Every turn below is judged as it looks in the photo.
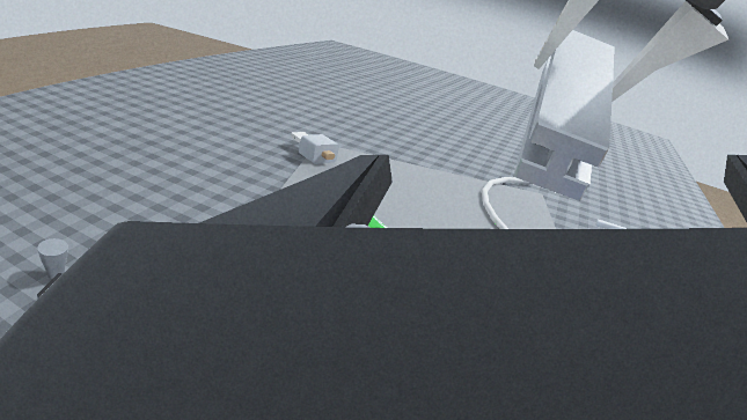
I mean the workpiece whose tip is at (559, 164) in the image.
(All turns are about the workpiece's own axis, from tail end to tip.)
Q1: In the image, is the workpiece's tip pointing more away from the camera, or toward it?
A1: toward
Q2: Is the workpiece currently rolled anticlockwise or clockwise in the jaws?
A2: anticlockwise
